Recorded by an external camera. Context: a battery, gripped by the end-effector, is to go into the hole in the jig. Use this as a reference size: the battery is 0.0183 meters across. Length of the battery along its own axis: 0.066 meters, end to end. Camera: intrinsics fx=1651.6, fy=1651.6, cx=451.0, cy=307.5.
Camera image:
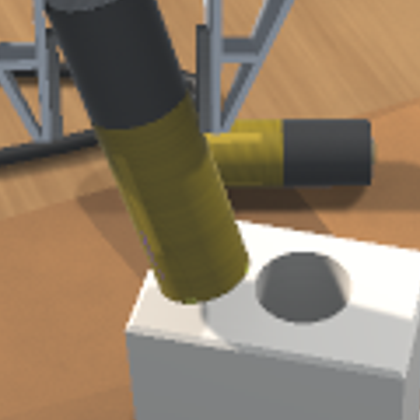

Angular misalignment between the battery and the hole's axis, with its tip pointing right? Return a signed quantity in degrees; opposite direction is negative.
14
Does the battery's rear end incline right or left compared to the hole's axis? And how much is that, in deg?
14° left
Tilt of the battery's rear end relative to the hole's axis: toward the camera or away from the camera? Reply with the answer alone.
away
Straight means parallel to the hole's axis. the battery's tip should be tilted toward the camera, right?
no
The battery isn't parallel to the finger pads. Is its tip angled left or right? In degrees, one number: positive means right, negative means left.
17
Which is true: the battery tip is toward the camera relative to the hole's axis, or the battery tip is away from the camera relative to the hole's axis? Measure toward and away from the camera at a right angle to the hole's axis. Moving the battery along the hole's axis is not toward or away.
toward
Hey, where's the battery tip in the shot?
[205, 274]
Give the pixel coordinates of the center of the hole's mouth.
[303, 286]
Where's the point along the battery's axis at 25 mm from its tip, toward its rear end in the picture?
[165, 171]
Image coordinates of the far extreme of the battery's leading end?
[207, 245]
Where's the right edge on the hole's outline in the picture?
[352, 285]
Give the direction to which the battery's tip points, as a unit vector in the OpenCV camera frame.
[0.20, 0.74, 0.64]
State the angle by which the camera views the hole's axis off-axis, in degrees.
42
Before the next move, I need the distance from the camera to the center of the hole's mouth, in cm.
33.2 cm
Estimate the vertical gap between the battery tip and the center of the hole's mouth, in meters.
0.0077
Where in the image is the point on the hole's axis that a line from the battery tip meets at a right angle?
[303, 260]
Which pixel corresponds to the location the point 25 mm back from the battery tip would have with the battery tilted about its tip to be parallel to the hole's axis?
[199, 181]
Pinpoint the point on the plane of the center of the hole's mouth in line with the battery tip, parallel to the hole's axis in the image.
[206, 300]
